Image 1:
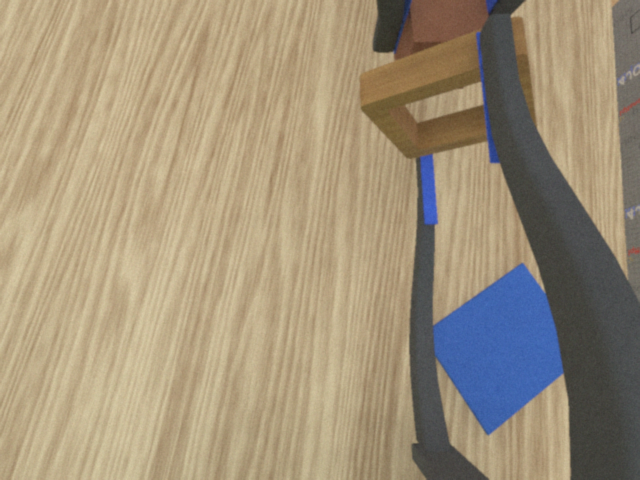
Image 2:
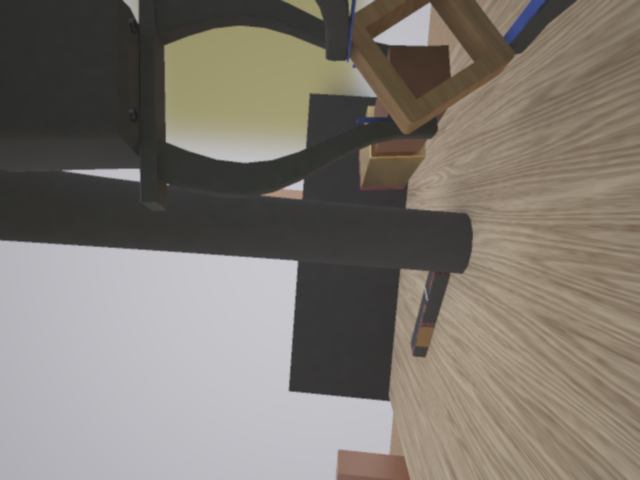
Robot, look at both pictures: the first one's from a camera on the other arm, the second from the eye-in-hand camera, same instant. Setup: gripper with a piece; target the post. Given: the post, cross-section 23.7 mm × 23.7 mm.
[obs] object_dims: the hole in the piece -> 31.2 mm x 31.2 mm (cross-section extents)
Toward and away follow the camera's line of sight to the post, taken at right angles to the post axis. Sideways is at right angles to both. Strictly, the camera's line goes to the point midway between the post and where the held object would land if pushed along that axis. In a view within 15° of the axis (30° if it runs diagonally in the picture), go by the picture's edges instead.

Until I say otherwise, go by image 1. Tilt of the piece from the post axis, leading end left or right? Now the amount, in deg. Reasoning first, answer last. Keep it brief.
Leading end at (450, 88)
10 mm back along its center line: (452, 116)
If it were straight, that would be at (454, 116)
The difference has a component of 1.4 px left
At about 3.45 px/mm, that's 1.4 / 3.45 = 0.4 mm
Its rear end leans asin(0.4 / 10) = 2° that way, so its leading end points right
So: right, 2°
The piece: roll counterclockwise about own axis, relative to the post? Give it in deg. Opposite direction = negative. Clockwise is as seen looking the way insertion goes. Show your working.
Across its leading end, its midline runs from (385, 108) to (528, 63)
Matched to the post, that would run from (381, 87) to (519, 88)
So it's rolled about 32° counterclockwise
So: 32
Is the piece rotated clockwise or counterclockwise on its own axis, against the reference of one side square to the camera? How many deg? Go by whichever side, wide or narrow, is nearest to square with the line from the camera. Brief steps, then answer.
Across its leading end, its midline runs from (385, 108) to (528, 63)
Square to the camera, that would run from (381, 102) to (528, 71)
So it's rolled about 11° counterclockwise
So: counterclockwise, 11°
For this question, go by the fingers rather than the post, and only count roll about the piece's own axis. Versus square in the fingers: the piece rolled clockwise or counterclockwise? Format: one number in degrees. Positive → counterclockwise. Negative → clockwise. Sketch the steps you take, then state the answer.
Across its leading end, its midline runs from (385, 108) to (528, 63)
Square in the fingers, that would run from (380, 88) to (519, 87)
So it's rolled about 32° counterclockwise
So: 32
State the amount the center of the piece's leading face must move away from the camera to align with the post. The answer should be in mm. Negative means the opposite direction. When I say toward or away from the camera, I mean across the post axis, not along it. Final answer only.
1.8
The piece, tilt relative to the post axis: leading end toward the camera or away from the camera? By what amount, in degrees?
0°
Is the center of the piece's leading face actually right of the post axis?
yes
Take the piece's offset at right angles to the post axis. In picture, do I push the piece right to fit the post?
No
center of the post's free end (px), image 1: (440, 67)
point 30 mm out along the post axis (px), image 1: (451, 151)
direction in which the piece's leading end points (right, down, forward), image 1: [-0.01, -0.98, 0.21]
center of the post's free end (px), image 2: (420, 73)
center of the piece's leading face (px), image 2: (419, 57)
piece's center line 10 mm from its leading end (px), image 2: (427, 40)
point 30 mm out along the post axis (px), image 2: (442, 21)
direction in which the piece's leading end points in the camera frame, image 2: [0.01, 0.09, 1.00]
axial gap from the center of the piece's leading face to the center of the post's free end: 9.4 mm
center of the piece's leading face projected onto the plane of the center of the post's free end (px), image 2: (414, 71)
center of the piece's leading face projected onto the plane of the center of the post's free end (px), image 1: (446, 62)
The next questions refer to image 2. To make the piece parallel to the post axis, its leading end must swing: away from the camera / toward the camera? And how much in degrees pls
toward, 1°
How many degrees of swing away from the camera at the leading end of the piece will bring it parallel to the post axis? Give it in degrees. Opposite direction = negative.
-1
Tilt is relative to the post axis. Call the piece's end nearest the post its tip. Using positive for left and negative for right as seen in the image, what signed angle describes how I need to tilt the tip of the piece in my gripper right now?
-2°
